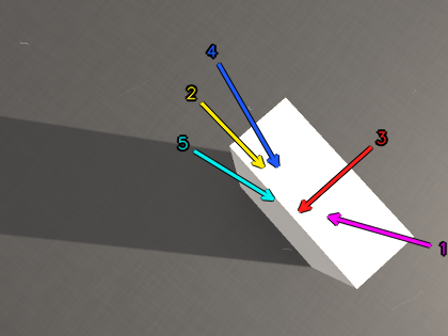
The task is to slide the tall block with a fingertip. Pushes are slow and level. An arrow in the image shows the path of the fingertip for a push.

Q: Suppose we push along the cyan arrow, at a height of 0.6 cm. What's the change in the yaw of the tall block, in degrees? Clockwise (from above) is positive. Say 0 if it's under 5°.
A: 0
